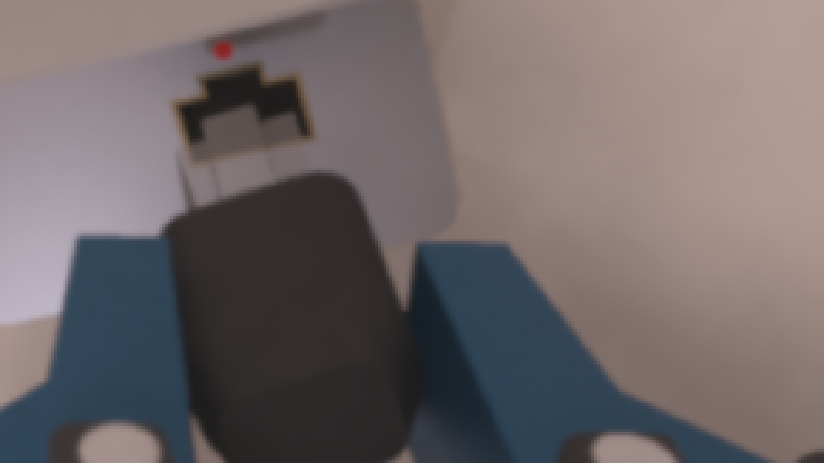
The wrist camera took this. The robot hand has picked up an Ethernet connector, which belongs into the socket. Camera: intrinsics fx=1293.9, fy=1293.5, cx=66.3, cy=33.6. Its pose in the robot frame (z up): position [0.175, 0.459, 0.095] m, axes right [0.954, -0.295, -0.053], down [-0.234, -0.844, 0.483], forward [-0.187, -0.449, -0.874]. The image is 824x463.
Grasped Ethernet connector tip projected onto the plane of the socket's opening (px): (237,104)
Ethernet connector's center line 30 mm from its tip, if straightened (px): (269,383)
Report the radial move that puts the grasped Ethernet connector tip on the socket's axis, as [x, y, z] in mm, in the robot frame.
[0.2, -2.1, 0.0]
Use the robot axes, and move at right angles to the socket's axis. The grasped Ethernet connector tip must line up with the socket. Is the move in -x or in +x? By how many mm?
0 mm
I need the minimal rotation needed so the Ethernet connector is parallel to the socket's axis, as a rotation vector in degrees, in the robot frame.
[0, -4, 0]
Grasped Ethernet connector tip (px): (243,157)
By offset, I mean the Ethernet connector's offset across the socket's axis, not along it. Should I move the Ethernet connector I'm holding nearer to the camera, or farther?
I should move it farther.
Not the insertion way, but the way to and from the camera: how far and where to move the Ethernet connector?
2 mm farther from the camera
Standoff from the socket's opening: 10 mm
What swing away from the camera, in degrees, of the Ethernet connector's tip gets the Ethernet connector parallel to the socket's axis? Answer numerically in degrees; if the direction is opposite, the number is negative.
-1
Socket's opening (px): (243,120)
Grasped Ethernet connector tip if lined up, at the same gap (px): (250,174)
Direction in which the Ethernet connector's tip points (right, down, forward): [-0.02, -0.47, 0.88]
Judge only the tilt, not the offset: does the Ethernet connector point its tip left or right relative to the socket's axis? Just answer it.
Left
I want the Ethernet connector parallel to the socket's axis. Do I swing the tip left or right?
Right
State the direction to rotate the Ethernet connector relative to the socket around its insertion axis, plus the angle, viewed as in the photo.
clockwise, 3°
